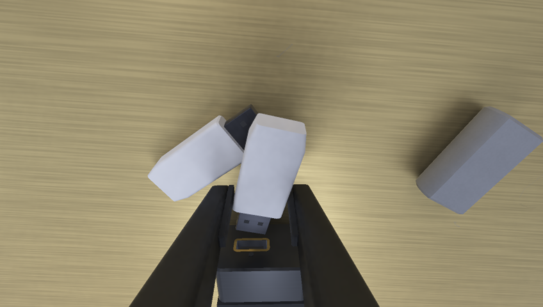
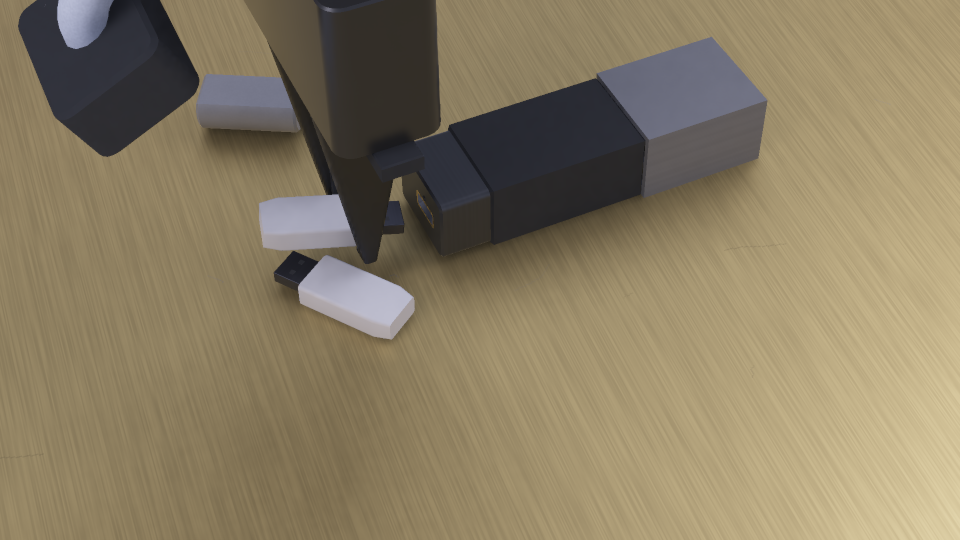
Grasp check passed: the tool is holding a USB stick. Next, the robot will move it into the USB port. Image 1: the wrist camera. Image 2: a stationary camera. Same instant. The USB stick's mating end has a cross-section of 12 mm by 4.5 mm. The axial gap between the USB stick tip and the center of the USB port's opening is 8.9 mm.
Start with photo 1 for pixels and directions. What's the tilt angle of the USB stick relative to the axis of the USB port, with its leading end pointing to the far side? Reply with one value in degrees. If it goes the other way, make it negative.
+8
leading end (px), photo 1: [250, 228]
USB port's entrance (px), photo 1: [251, 244]
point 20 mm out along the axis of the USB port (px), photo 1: [249, 205]
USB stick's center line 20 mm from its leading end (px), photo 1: [261, 191]
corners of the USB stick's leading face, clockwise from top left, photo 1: [236, 221], [265, 226], [265, 234], [235, 230]
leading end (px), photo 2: [401, 217]
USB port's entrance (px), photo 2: [425, 209]
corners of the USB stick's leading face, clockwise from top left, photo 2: [399, 200], [404, 224], [403, 233], [398, 209]
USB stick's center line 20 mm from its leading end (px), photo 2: [343, 220]
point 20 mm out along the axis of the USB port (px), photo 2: [371, 227]
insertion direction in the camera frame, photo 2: [0.91, -0.31, 0.28]
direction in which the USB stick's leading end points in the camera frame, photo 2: [0.98, -0.06, 0.21]
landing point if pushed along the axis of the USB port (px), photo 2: [425, 209]
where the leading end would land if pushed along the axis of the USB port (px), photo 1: [251, 244]

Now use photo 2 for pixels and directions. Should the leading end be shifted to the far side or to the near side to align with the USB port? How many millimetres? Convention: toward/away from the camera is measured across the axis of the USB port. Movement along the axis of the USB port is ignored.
0.0 mm

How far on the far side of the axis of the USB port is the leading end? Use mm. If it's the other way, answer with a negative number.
0.0
